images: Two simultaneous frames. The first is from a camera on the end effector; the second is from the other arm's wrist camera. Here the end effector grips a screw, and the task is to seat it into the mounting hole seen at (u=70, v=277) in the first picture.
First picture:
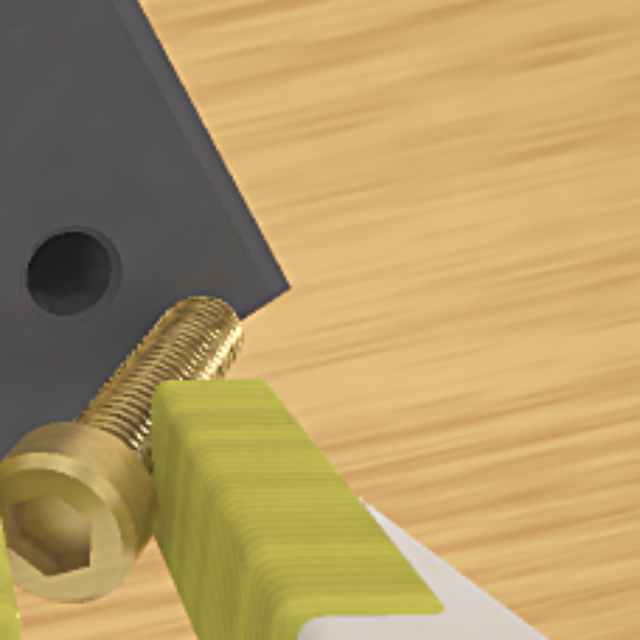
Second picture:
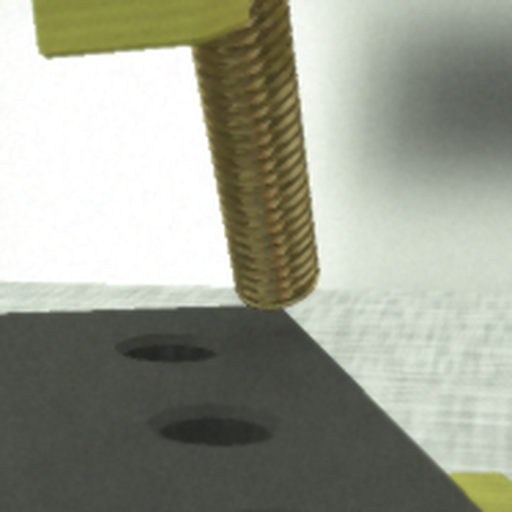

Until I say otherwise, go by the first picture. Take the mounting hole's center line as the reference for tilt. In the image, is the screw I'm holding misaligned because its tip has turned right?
Yes

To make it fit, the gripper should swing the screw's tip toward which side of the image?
Left

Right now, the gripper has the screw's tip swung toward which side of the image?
Right

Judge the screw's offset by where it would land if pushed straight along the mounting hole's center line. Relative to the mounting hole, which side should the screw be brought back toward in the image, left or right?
Left

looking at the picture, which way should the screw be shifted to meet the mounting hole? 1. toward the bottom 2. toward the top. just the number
2

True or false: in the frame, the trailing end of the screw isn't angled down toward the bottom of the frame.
False

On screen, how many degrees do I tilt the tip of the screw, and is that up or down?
2°, down
